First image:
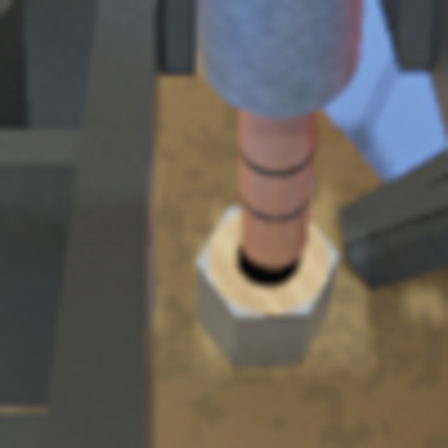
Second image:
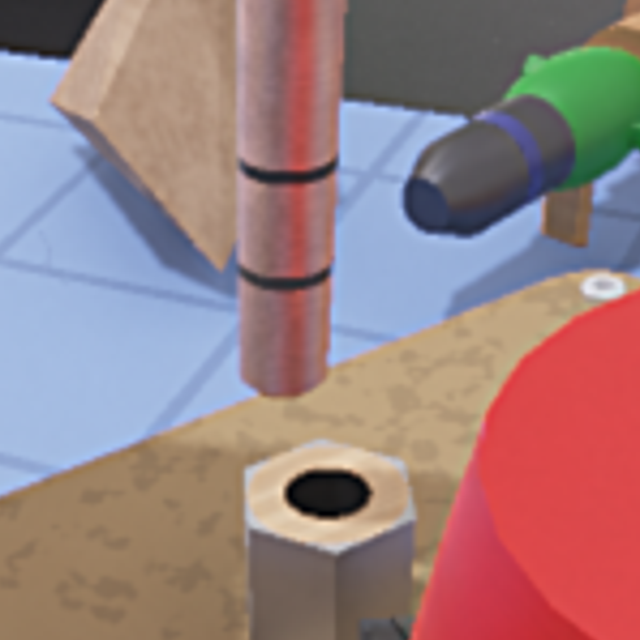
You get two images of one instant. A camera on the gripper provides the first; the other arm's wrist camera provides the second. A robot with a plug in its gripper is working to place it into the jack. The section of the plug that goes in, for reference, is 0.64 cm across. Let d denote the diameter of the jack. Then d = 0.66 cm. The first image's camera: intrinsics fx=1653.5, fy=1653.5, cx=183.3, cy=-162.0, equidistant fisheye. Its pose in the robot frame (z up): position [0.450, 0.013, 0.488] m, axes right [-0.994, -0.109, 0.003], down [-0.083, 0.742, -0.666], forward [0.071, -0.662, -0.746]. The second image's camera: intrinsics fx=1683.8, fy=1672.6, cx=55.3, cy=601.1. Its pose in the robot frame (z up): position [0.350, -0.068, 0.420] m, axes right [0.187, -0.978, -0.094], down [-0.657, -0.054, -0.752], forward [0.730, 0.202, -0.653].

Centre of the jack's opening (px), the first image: (268, 259)
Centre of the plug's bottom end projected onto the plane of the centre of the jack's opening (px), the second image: (283, 494)

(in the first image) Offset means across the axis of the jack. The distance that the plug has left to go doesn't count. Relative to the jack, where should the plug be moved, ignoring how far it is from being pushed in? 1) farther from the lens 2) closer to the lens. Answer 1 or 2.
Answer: 1

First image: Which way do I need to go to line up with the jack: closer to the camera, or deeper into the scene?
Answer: Deeper into the scene.
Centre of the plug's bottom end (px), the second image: (282, 382)
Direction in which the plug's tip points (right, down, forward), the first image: [0.03, 0.69, 0.73]
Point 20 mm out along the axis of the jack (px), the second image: (331, 255)
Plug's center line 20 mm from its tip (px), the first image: (277, 121)
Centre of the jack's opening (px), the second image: (327, 493)

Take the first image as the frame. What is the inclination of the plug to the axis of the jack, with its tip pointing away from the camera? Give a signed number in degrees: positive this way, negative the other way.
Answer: -1.3

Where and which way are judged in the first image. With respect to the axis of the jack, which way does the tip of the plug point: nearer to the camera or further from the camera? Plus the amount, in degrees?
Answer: Nearer, 1.3°

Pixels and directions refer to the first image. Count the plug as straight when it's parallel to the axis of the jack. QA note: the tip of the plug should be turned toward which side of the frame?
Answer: Left

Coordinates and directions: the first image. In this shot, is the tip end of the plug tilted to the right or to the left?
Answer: It's tilted to the right.
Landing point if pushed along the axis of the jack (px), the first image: (269, 288)
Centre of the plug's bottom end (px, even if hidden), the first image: (274, 241)

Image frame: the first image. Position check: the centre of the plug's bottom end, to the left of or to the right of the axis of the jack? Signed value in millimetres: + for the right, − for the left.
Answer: +0.4

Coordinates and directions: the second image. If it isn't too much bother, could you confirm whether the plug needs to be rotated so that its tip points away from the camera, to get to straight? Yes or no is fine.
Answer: Yes

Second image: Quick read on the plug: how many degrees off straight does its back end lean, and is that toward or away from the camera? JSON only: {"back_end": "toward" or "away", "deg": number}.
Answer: {"back_end": "away", "deg": 2.0}
